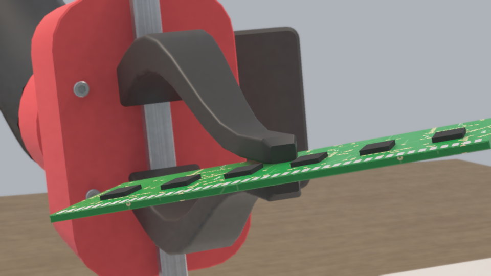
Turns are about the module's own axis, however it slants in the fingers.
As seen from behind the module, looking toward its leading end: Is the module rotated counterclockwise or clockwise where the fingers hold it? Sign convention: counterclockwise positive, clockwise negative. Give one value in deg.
-7
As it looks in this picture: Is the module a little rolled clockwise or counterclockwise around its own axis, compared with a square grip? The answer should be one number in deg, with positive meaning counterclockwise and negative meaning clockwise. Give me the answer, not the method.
+7
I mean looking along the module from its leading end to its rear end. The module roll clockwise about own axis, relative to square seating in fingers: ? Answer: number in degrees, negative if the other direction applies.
-7
